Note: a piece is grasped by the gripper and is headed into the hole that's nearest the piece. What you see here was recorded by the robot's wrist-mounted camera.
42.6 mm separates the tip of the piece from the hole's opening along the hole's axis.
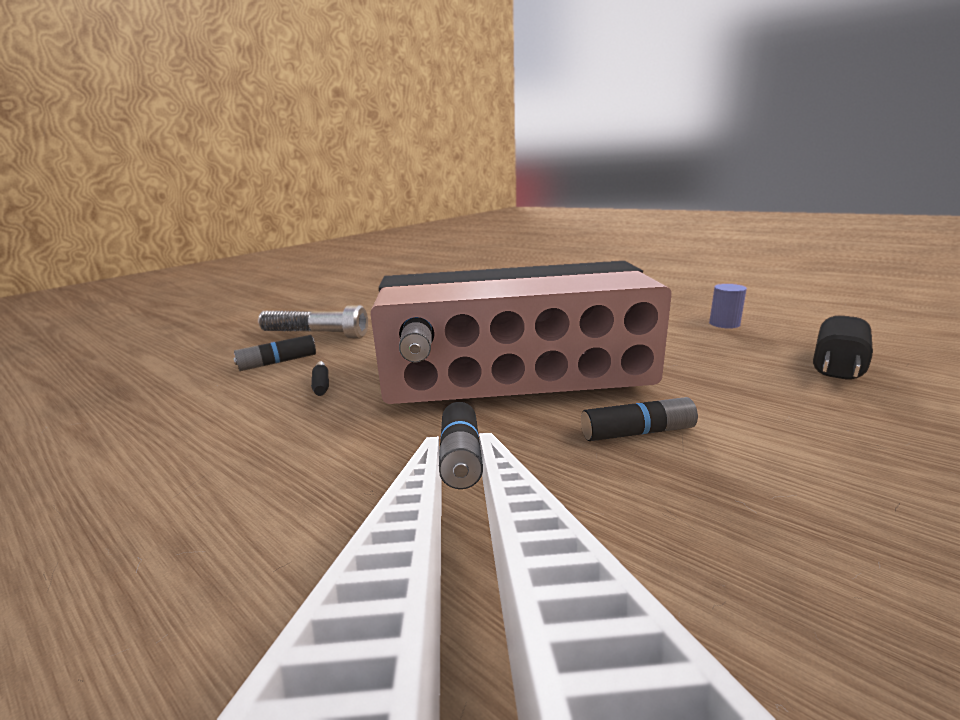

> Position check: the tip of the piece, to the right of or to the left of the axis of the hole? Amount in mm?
4.5 mm left

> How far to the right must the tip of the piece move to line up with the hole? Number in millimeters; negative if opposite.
+4.5

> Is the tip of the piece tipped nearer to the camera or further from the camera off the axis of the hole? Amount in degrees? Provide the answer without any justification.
10 deg further

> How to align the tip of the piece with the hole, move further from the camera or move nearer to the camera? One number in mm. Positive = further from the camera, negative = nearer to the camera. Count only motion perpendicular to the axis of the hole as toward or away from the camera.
-1.6

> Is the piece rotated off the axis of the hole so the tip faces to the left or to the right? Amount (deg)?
1 deg right
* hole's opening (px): (464, 372)
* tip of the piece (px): (459, 417)
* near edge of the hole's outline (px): (463, 356)
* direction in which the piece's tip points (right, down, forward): [-0.03, -0.21, 0.98]
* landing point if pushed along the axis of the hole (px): (455, 376)
